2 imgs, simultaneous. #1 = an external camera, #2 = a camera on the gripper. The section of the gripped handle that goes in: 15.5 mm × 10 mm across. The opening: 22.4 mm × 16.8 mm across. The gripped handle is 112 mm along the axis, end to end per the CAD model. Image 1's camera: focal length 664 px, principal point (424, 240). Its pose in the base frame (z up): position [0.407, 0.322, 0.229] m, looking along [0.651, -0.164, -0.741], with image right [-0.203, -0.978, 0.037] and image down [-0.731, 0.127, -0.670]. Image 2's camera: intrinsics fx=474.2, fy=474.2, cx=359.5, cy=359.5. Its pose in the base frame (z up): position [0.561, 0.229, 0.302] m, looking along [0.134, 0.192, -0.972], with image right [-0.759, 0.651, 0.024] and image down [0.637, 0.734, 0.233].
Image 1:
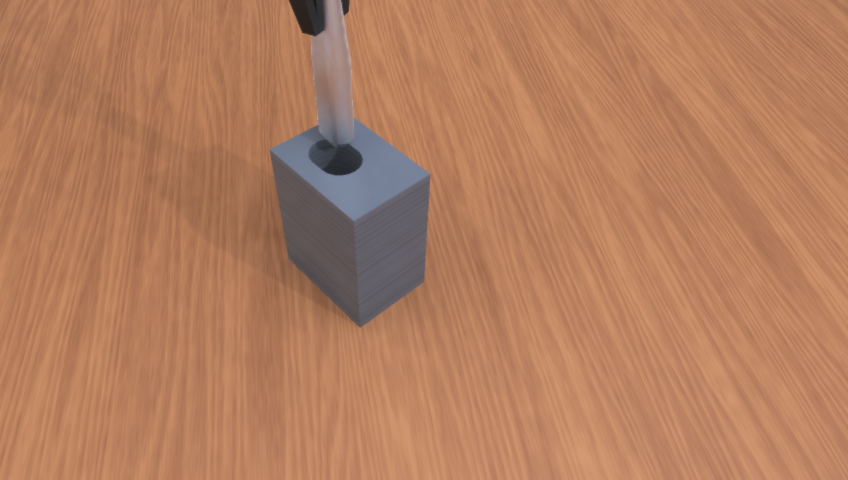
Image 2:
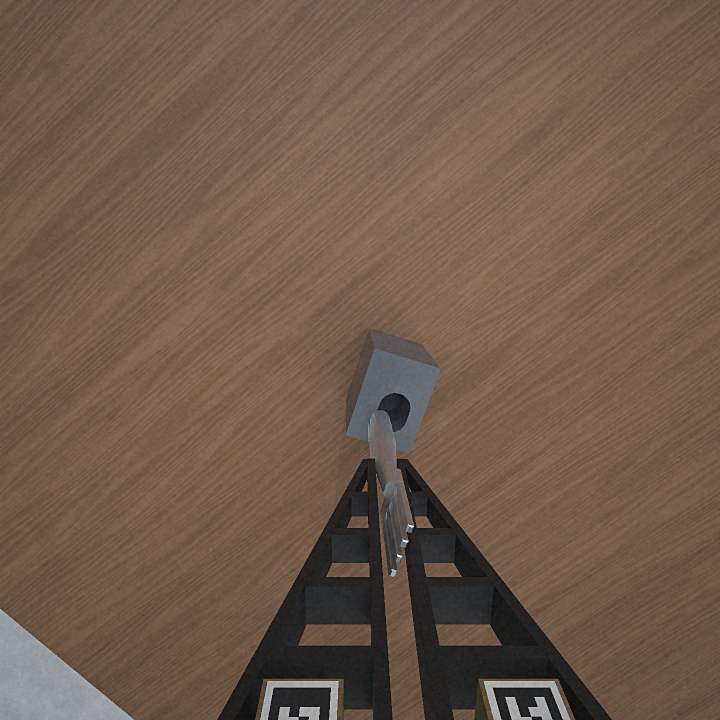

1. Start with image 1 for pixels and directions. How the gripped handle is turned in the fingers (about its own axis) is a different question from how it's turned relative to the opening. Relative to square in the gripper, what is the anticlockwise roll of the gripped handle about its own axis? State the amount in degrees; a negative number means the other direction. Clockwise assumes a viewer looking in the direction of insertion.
-18
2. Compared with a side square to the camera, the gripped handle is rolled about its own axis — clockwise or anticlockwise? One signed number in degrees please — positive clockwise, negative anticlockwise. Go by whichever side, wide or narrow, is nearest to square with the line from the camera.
-36
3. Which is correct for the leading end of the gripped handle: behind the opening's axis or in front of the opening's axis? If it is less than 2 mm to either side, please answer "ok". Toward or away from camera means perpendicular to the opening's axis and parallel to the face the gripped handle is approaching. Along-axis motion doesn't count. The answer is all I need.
behind
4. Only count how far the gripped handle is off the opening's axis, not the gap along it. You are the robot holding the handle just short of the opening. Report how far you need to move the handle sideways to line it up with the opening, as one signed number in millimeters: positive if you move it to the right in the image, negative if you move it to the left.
-1.1 mm
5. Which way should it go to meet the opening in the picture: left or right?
Left
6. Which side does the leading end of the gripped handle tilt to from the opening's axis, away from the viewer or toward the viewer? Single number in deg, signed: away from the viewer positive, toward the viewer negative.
0
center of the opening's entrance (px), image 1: (335, 156)
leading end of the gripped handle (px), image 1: (337, 140)
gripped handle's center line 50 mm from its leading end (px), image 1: (328, 21)
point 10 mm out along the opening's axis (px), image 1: (333, 135)
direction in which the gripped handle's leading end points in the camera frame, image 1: [-0.04, 0.67, 0.74]
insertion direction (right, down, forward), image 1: [-0.04, 0.67, 0.74]
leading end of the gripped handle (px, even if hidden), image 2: (377, 421)
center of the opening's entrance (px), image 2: (392, 413)
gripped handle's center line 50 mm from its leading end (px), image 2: (385, 462)
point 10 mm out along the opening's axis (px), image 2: (394, 419)
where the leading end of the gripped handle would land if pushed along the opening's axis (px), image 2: (377, 421)
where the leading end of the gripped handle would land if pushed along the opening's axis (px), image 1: (337, 140)
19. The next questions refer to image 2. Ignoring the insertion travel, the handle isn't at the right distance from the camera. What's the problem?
It's too far from the camera.
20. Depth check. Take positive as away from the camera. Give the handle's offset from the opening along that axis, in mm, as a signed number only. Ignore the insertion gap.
+2.8
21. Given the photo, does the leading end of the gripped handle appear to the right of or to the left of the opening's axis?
left
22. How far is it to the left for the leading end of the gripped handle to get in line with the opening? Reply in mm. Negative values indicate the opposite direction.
-8.7
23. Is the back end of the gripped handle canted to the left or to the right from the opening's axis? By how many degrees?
0°
